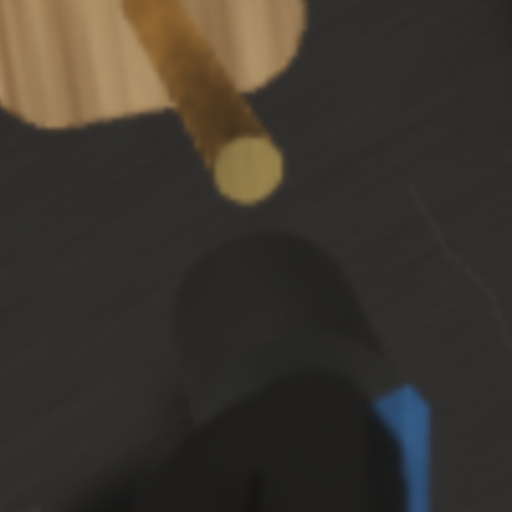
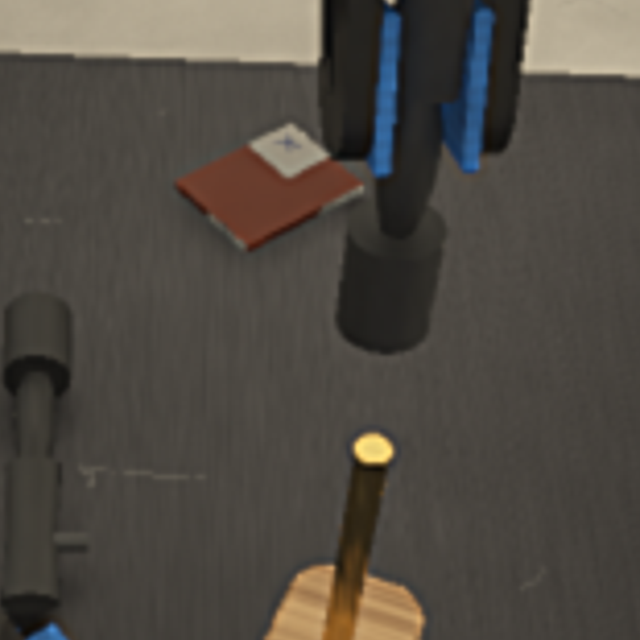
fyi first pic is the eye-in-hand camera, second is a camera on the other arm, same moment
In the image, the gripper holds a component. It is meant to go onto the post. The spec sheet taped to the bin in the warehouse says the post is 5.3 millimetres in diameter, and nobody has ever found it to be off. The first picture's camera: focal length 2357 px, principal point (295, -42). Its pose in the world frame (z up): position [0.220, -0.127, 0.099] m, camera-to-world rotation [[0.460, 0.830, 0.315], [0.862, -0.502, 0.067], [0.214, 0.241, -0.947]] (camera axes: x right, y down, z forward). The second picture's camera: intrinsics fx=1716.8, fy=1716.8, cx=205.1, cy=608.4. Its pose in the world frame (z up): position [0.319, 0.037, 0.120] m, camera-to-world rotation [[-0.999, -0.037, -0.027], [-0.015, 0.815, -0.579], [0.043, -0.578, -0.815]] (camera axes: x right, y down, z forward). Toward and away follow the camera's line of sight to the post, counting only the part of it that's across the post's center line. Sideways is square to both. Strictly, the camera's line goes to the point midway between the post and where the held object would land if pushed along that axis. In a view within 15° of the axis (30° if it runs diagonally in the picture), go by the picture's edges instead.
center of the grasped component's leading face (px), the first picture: (262, 318)
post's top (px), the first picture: (248, 169)
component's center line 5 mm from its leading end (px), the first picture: (274, 349)
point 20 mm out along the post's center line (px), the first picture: (305, 264)
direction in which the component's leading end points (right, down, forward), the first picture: [-0.18, -0.27, 0.95]
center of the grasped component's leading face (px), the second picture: (381, 322)
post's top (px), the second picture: (373, 449)
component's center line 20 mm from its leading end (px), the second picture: (400, 205)
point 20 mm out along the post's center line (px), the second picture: (391, 352)
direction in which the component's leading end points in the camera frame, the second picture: [-0.04, 0.61, 0.79]
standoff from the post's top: 21 mm
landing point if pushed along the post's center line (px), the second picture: (363, 426)
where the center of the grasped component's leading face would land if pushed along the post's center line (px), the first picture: (206, 211)
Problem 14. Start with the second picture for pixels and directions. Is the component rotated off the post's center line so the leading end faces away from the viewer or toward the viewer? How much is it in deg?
2° toward
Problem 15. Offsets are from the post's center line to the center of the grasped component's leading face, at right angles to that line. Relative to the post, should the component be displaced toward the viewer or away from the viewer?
Toward the viewer
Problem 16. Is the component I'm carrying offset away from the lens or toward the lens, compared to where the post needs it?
It's offset away from the lens.
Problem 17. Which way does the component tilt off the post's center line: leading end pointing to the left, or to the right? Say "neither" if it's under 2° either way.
neither
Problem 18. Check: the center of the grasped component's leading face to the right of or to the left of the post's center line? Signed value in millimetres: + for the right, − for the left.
-2
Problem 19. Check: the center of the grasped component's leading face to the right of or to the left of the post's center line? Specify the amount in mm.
2 mm left
